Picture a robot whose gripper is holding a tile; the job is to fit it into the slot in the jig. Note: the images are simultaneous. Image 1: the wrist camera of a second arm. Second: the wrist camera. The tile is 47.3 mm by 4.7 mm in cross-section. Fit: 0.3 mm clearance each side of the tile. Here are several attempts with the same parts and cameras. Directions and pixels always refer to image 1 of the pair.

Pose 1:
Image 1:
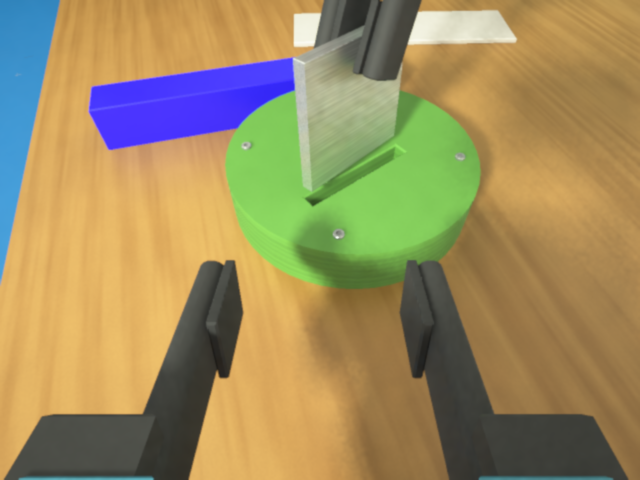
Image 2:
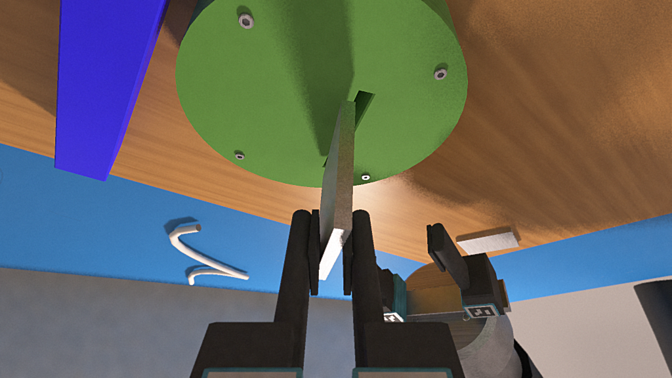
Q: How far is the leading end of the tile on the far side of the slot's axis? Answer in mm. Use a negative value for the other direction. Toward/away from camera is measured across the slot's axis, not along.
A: 1.9
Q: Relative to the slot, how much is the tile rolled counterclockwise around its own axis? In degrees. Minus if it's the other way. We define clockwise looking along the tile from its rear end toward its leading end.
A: 7
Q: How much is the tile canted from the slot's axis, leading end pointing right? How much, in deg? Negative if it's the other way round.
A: 2
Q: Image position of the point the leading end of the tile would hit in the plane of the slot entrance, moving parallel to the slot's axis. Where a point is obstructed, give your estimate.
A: (350, 169)
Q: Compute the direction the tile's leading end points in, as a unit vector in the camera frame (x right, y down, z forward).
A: [0.02, 0.67, 0.74]

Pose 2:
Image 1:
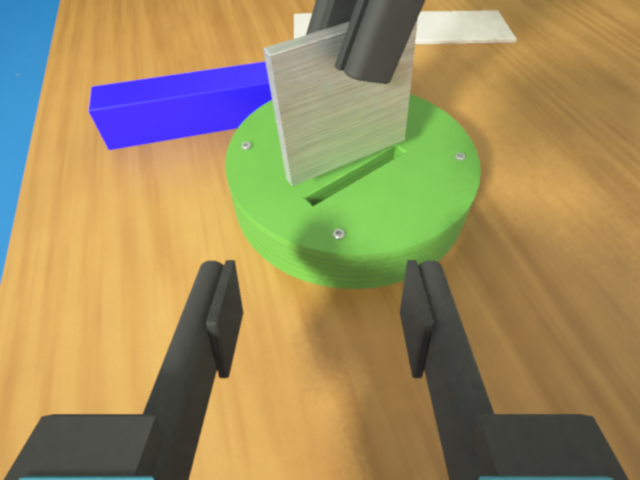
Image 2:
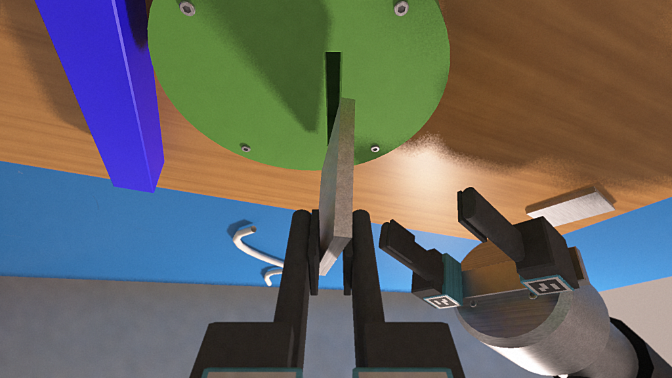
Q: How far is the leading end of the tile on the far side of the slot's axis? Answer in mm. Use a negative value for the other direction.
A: -5.2
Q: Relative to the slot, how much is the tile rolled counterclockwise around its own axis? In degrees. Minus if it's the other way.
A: -10
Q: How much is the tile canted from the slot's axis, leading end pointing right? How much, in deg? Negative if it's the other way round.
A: 3
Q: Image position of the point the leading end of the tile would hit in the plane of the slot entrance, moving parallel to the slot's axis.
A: (346, 181)
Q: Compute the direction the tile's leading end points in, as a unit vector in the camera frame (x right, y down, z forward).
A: [0.06, 0.63, 0.77]

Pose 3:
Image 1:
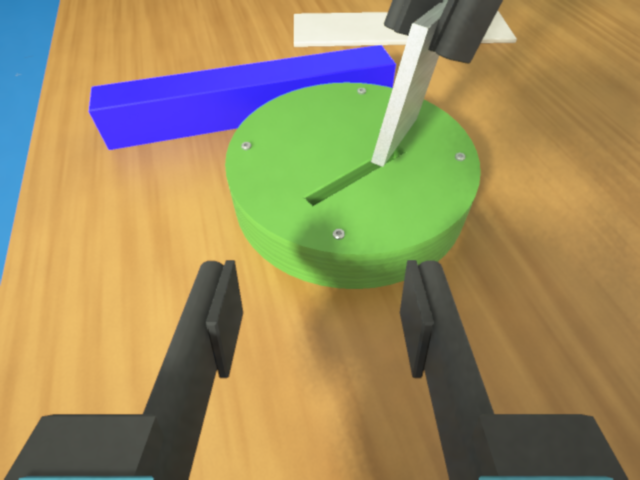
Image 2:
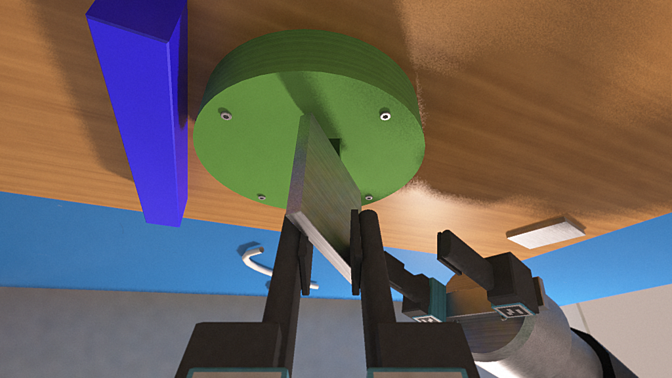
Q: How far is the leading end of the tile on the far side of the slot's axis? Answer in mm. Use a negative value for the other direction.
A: 15.1
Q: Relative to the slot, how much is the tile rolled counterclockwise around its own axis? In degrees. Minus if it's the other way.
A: 26
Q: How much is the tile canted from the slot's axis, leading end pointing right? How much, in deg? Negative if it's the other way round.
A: -9
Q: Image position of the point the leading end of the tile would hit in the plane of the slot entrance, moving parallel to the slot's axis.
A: (393, 151)
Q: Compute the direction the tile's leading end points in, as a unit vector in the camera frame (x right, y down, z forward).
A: [-0.18, 0.72, 0.67]

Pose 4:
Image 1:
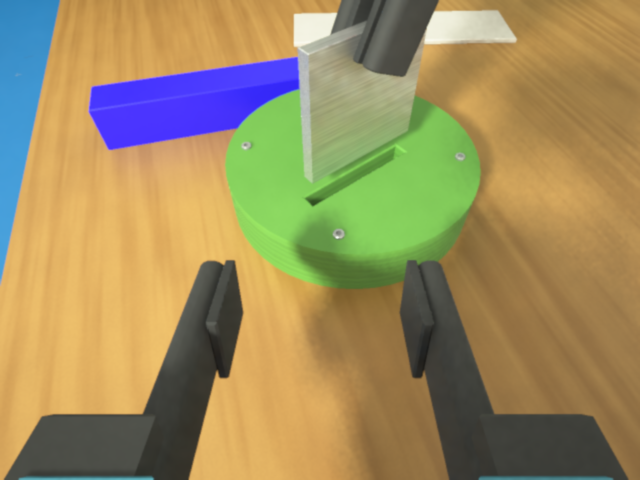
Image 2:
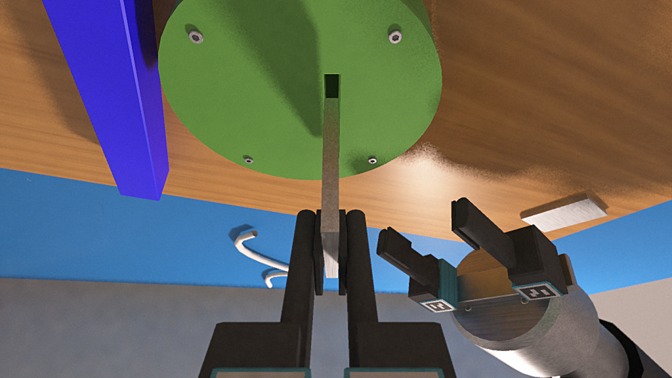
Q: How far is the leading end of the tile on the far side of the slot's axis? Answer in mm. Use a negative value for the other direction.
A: 0.0
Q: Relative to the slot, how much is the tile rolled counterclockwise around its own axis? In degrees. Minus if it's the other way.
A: 0
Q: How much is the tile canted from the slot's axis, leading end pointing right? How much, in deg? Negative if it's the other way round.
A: 0
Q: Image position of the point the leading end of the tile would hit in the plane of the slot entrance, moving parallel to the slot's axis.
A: (357, 173)
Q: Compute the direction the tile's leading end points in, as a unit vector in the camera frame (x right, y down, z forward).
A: [0.00, 0.62, 0.78]

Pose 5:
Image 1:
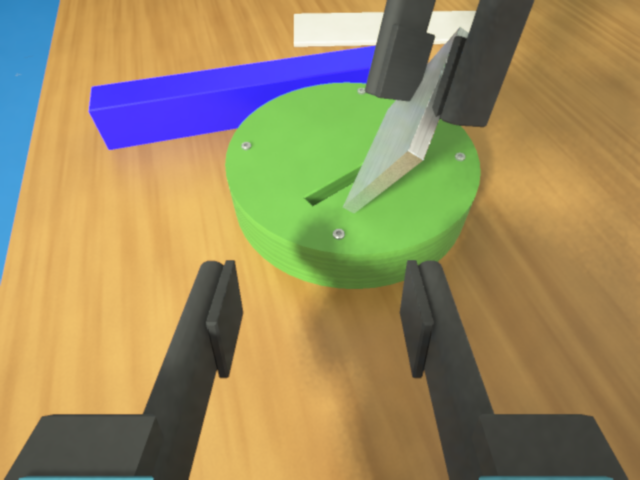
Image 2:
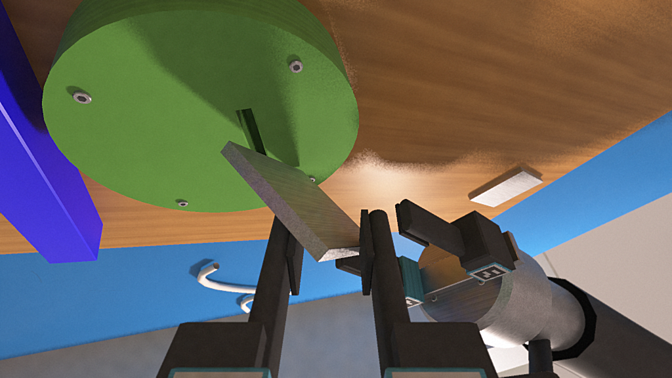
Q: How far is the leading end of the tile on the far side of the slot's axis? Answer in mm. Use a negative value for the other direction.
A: -0.1
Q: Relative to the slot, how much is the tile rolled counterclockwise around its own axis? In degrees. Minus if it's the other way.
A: 31
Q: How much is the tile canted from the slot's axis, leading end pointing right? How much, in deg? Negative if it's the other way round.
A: -21
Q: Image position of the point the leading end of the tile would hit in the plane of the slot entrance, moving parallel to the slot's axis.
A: (369, 174)
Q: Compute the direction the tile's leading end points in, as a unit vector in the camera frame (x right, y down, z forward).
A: [-0.32, 0.24, 0.92]

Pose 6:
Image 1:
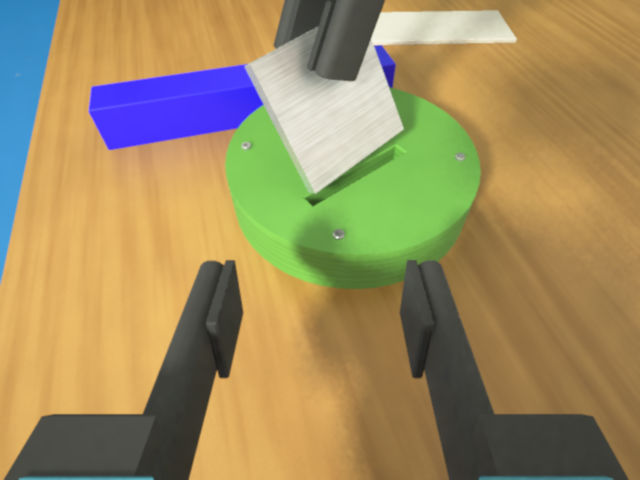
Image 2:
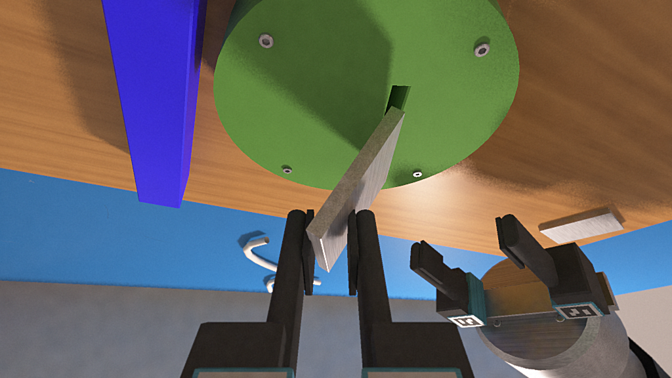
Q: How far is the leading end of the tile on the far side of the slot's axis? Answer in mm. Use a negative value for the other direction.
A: -0.2
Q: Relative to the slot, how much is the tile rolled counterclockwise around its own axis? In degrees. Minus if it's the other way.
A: 3
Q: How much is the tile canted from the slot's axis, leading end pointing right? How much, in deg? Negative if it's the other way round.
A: 26
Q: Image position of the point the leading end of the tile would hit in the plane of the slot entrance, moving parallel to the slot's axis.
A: (357, 173)
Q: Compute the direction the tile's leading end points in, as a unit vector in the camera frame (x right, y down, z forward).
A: [0.41, 0.80, 0.45]
